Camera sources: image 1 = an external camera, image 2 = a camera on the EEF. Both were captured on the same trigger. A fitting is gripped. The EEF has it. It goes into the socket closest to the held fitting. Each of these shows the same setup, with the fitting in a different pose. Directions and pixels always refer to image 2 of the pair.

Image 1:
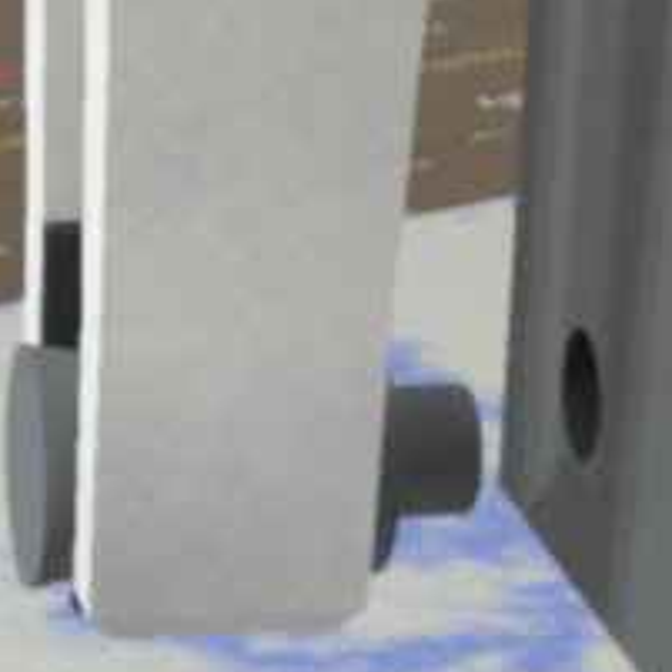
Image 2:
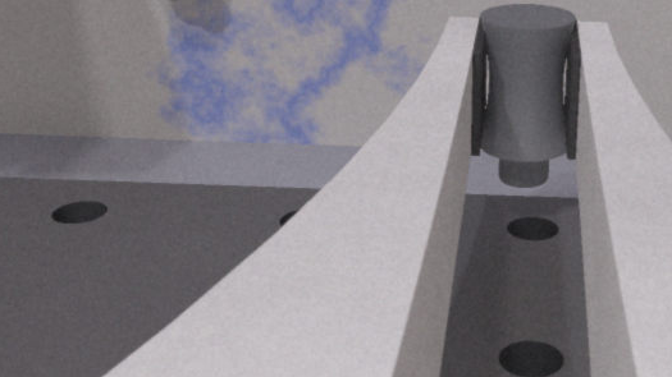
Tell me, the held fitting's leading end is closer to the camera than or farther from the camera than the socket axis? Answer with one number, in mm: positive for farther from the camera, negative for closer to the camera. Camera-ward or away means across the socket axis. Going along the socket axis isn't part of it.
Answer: 2.7

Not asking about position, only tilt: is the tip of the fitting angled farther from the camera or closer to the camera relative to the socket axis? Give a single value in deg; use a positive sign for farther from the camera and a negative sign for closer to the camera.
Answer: 0

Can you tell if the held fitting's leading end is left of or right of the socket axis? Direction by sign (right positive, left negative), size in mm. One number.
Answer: -1.9

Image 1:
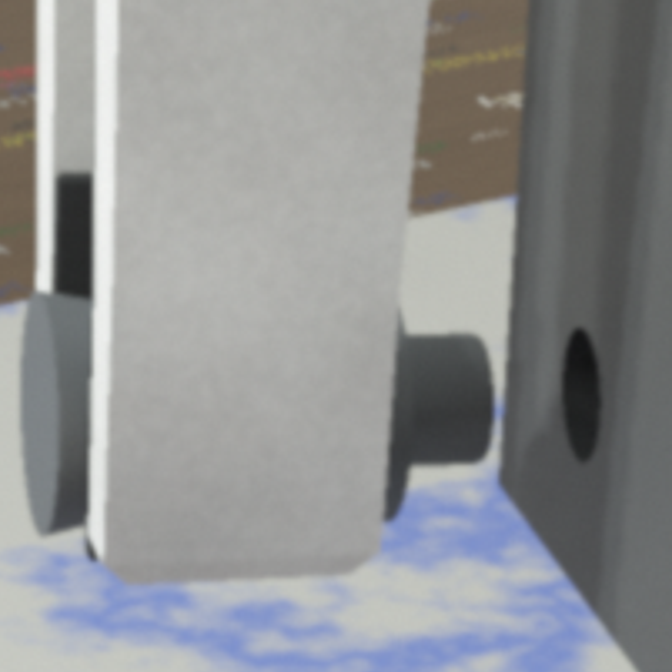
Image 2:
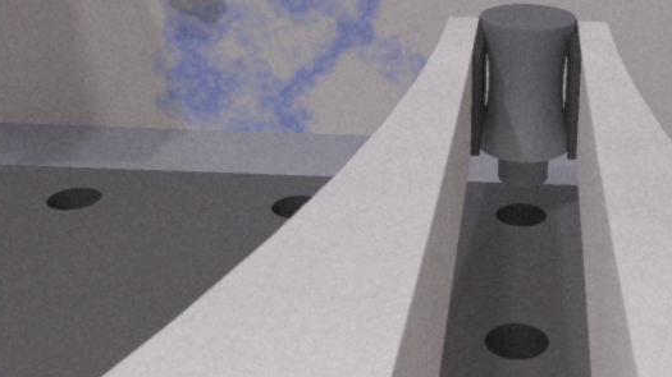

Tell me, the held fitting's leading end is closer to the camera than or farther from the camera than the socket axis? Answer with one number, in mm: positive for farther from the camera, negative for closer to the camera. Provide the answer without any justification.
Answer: 0.0

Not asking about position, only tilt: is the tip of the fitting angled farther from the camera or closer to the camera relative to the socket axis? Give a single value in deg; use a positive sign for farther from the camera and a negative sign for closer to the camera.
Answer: 0

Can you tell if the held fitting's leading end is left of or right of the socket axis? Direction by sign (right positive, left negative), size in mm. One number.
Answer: 0.0
